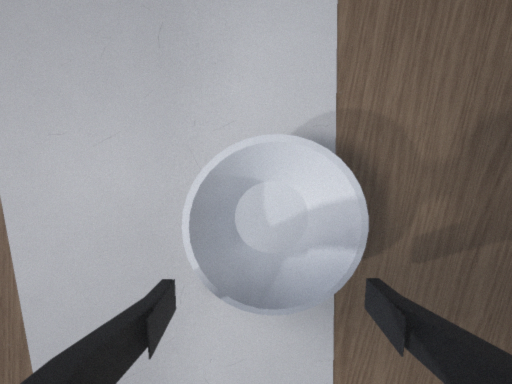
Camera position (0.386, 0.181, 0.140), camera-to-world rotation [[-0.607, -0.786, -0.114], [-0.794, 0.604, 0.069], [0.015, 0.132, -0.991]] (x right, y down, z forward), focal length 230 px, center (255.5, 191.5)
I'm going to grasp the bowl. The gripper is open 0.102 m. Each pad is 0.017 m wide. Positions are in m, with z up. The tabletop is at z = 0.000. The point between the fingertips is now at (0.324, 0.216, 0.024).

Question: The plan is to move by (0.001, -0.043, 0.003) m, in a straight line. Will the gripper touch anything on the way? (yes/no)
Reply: yes

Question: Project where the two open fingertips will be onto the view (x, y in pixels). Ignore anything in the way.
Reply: (236, 248) and (434, 247)
